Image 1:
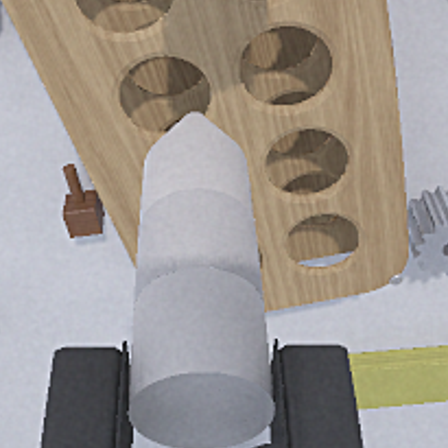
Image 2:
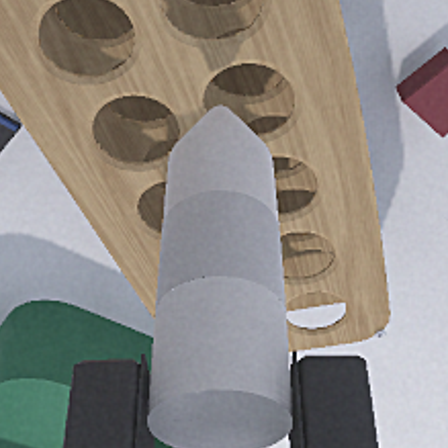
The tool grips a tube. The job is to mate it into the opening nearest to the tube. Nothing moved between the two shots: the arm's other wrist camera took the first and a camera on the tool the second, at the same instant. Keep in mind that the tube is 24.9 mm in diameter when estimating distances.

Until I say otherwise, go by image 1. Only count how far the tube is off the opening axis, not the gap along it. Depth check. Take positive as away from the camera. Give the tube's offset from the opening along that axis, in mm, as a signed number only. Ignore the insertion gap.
+2.1
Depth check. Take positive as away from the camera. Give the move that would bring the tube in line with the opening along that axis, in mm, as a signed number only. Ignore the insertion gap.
-2.1
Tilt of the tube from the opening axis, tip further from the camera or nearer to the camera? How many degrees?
0°
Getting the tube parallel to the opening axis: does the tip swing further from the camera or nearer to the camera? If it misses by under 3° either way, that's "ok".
ok
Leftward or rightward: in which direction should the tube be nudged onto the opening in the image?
Leftward
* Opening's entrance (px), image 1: (165, 98)
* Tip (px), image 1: (194, 122)
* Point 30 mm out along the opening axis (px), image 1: (162, 160)
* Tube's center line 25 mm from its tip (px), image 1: (195, 177)
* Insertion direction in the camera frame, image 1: [-0.02, -0.80, 0.59]
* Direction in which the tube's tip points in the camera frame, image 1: [-0.02, -0.80, 0.59]
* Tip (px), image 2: (220, 115)
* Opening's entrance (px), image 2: (249, 104)
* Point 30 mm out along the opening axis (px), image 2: (253, 170)
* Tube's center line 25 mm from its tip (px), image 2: (220, 173)
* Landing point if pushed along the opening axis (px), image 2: (220, 97)
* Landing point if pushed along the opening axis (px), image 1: (194, 105)
